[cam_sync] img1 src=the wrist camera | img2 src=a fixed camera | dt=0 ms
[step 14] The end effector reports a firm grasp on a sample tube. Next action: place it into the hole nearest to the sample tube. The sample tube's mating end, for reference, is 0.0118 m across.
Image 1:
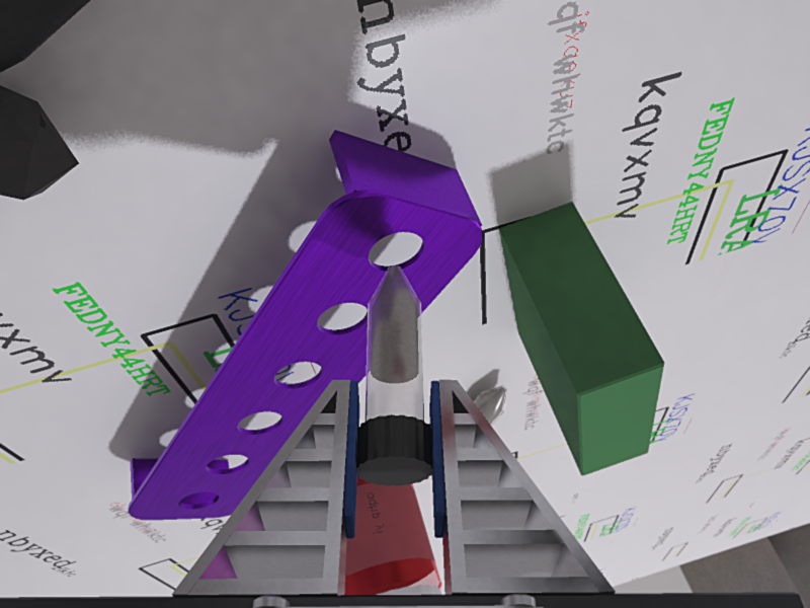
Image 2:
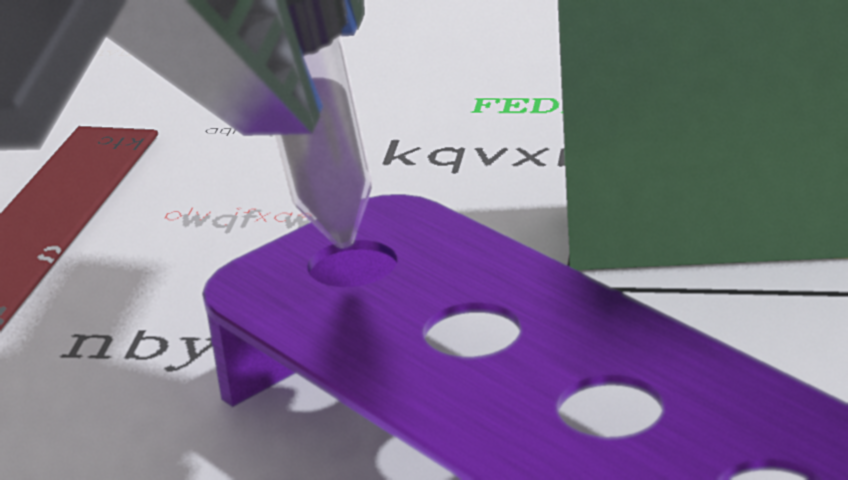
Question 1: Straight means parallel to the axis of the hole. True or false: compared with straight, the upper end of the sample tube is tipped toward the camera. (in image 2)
True

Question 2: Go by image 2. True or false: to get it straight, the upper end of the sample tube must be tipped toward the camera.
False

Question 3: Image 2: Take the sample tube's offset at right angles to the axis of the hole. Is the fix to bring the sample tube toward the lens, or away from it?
Away from the lens, 1.5 mm.

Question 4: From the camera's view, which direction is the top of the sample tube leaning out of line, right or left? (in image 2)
Left

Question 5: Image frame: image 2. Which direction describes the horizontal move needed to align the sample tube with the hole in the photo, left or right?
Right
